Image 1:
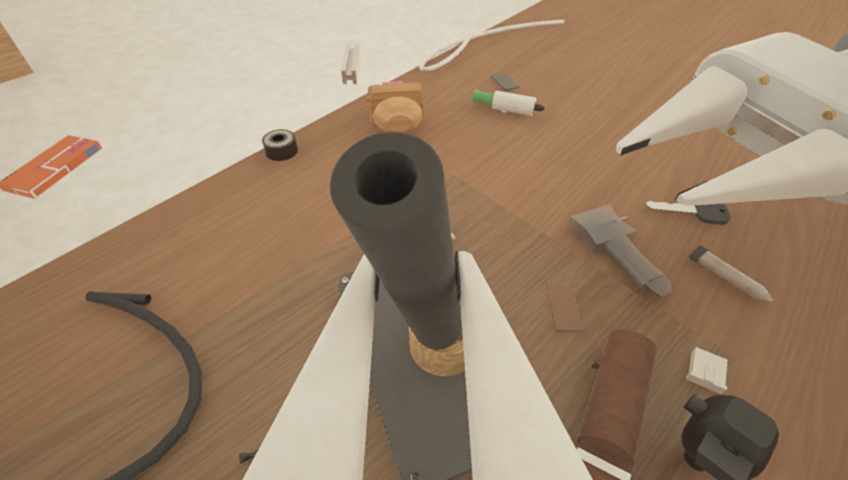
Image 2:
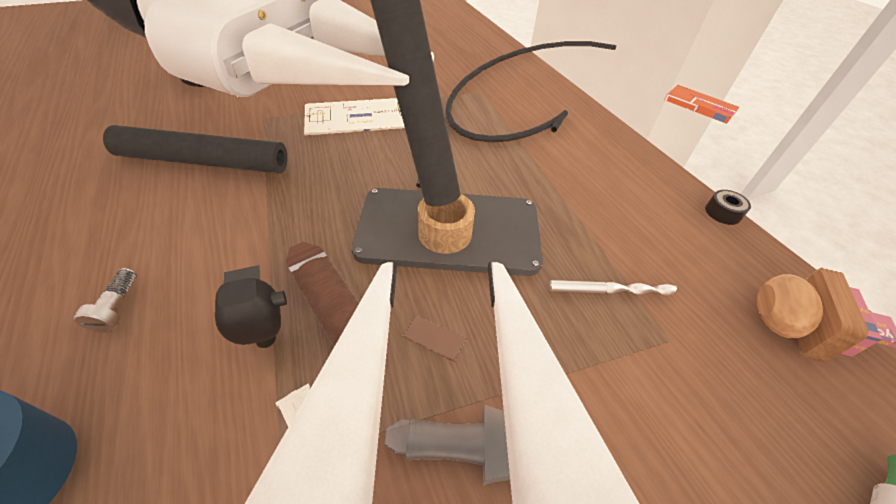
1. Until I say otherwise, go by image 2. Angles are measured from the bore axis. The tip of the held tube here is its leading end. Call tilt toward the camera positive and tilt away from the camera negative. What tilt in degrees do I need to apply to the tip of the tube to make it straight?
-14.3°
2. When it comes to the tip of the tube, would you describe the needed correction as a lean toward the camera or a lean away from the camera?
Away
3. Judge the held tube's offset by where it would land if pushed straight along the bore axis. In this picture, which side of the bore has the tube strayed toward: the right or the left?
It has strayed toward the left.
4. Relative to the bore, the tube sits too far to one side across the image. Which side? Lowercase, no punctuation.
left
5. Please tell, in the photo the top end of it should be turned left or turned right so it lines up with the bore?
right
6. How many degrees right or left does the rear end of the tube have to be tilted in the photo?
14.6° right.
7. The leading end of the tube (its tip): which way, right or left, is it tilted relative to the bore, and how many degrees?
Right, 14.6°
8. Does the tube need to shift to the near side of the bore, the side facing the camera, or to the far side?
near
